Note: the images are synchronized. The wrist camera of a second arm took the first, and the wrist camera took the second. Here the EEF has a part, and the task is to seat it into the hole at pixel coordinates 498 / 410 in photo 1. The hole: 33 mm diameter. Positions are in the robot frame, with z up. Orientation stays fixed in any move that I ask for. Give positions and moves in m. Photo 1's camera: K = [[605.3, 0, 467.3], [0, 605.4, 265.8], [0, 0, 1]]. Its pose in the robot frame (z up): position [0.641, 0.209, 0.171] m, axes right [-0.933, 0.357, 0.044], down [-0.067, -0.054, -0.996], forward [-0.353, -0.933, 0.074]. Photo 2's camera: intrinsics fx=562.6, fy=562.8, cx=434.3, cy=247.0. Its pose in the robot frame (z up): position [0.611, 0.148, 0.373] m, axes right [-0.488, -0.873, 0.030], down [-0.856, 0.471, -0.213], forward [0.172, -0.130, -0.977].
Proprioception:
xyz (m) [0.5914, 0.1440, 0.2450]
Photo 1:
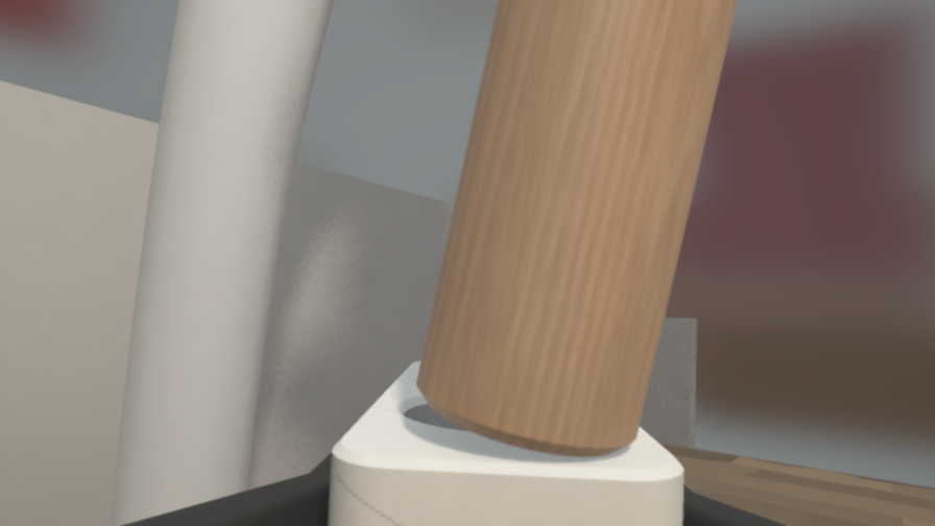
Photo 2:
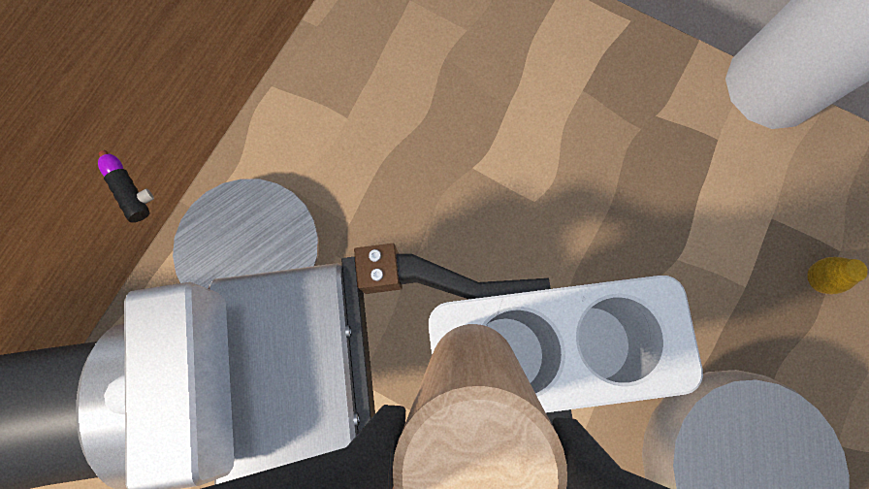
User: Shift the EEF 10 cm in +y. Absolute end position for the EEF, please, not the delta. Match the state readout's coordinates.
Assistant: [0.5914, 0.2440, 0.2450]
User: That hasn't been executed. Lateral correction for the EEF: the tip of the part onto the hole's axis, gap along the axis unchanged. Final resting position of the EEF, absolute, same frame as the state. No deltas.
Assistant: [0.5869, 0.1259, 0.2457]
